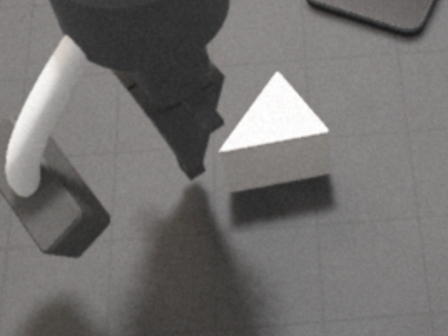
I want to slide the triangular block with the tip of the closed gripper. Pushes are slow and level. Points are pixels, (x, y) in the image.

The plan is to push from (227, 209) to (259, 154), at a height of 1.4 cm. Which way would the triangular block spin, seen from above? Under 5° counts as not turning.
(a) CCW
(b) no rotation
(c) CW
c
